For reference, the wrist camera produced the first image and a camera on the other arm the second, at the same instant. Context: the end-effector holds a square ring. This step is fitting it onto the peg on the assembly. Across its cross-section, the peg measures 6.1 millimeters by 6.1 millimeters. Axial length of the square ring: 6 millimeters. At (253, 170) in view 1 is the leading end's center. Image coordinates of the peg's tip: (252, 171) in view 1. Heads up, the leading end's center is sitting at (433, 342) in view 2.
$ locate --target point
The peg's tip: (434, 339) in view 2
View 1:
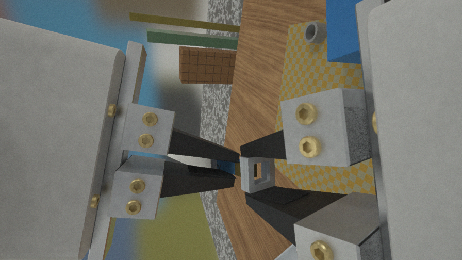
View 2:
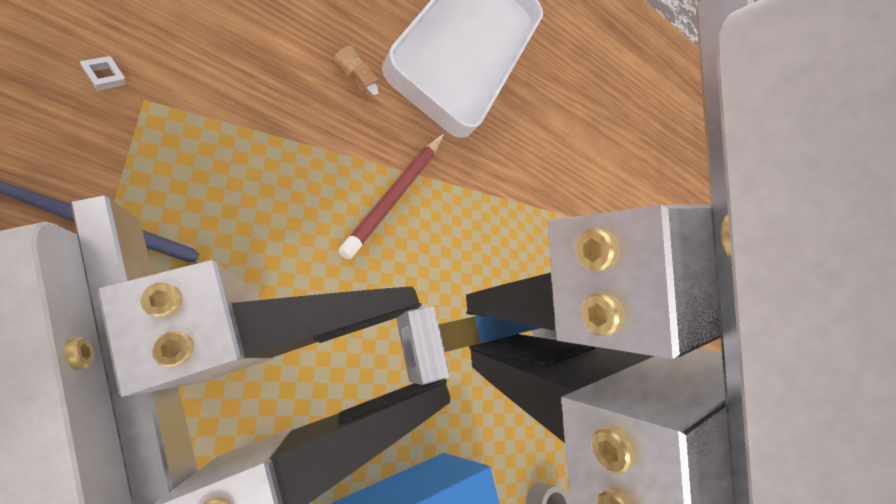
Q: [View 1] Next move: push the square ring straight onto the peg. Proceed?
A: Yes. It's lined up and straight, so push it straight on.

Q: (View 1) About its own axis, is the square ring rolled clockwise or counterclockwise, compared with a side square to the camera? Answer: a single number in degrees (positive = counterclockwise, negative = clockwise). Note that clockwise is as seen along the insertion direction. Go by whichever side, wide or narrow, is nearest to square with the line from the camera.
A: 23.2
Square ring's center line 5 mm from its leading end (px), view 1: (261, 172)
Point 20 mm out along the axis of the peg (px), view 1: (285, 181)
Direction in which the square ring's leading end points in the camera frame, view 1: [-0.56, -0.04, 0.83]
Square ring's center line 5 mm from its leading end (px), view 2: (411, 347)
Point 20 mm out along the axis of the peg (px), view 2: (342, 361)
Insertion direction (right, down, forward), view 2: [0.93, -0.16, 0.33]
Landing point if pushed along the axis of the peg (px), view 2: (434, 342)
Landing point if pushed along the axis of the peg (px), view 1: (253, 170)

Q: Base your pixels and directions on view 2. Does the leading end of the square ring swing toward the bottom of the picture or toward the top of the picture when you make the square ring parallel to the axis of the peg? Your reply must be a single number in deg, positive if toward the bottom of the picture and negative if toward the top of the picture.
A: -0.1
